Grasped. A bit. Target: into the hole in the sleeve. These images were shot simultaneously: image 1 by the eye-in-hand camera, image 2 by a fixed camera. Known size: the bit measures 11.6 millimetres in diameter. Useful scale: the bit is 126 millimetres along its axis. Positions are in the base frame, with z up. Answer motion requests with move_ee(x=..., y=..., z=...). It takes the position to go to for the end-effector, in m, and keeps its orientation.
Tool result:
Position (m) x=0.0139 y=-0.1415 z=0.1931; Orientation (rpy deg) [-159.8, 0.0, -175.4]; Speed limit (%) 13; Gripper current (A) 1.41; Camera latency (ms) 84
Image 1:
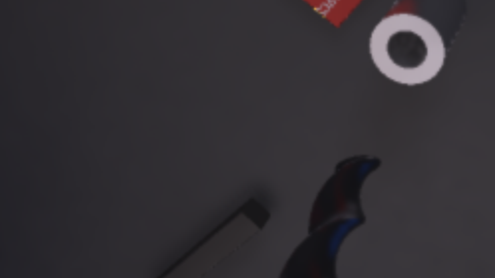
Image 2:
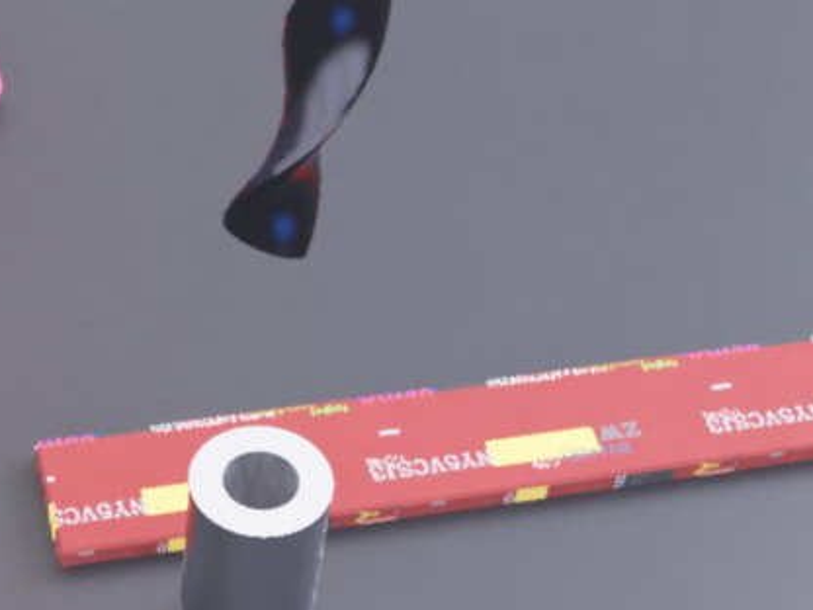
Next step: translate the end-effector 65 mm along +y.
move_ee(x=0.0139, y=-0.0765, z=0.1931)
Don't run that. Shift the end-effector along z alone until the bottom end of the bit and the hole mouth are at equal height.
move_ee(x=0.0139, y=-0.1415, z=0.1395)
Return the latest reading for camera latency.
84 ms
